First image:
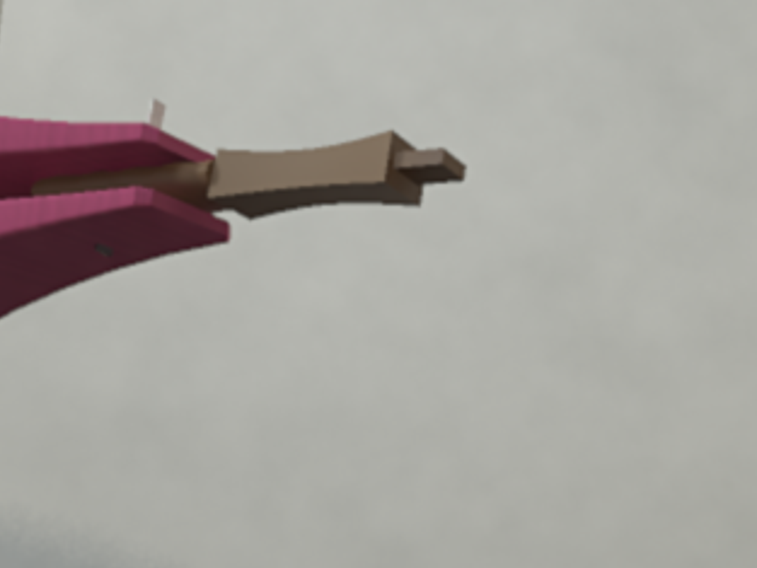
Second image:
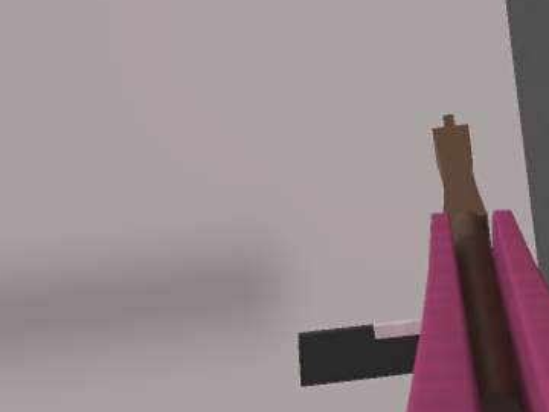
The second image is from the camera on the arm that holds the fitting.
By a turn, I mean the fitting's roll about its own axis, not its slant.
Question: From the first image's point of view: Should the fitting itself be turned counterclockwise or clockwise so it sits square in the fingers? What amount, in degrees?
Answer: Counterclockwise, 5 deg
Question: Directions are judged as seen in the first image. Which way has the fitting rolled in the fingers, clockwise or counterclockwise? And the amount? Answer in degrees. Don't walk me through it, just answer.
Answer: Clockwise, 5 deg
